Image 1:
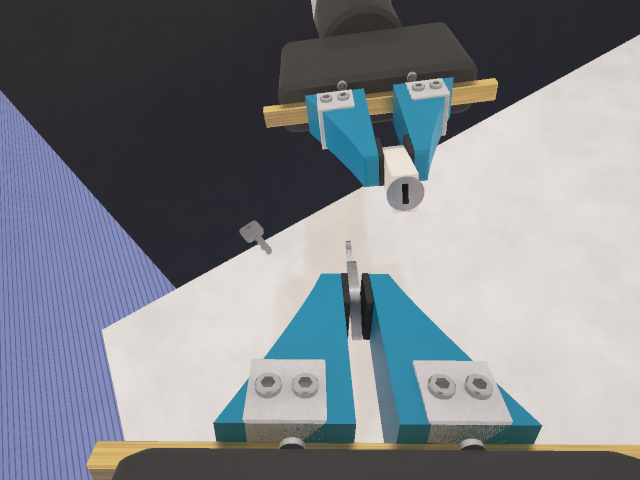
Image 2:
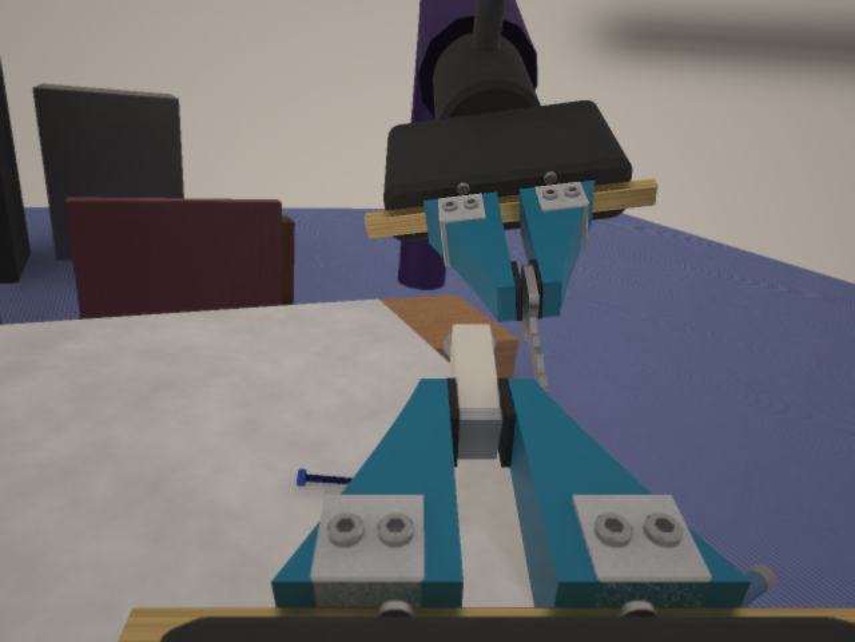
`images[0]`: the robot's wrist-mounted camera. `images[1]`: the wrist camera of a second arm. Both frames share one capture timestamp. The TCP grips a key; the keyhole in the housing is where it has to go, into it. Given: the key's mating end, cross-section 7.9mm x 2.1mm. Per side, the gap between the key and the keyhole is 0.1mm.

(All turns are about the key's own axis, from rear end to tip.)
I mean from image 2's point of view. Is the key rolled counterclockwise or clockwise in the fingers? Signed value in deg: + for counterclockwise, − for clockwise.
-6
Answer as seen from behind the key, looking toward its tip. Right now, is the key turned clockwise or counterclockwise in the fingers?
Counterclockwise
